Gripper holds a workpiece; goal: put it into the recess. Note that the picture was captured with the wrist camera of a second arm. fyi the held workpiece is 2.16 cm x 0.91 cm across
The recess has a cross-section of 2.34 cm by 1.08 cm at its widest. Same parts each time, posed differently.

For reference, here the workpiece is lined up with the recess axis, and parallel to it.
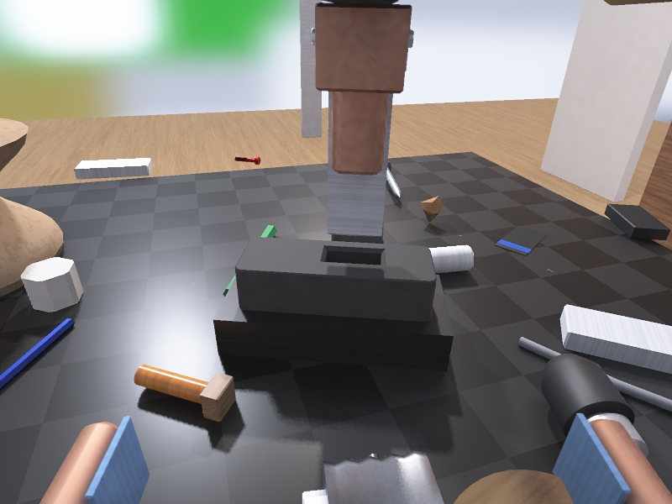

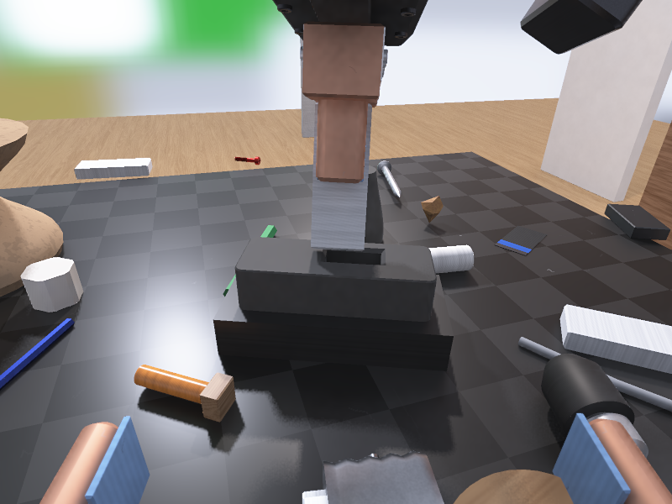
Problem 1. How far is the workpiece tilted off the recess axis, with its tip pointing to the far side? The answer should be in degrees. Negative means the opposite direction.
-17

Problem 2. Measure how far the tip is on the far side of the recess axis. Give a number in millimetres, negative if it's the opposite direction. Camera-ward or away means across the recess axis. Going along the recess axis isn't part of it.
0.3
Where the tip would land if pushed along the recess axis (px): (337, 254)

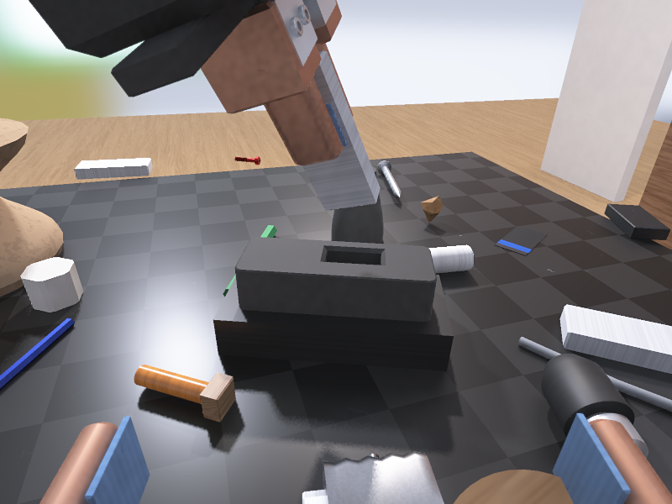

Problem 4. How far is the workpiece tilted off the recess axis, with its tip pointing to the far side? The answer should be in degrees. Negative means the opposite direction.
16

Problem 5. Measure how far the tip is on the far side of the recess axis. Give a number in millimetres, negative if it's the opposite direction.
3.0
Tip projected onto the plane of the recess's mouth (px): (351, 251)

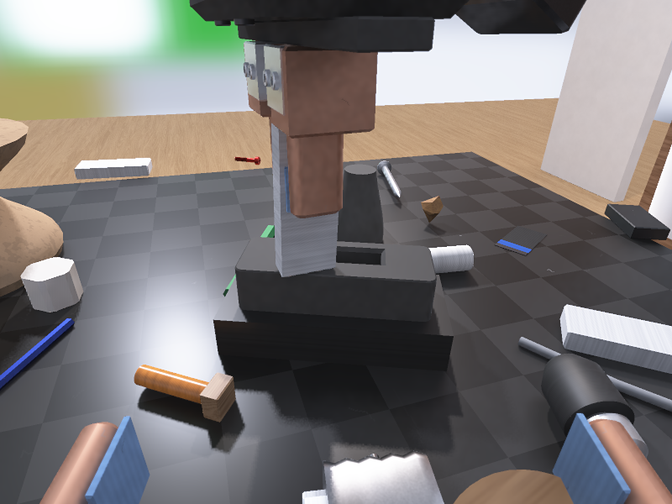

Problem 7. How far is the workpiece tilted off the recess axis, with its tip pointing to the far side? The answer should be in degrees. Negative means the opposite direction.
3

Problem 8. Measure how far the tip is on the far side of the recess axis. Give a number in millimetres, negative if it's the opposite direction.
-11.6
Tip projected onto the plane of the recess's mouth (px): (305, 268)
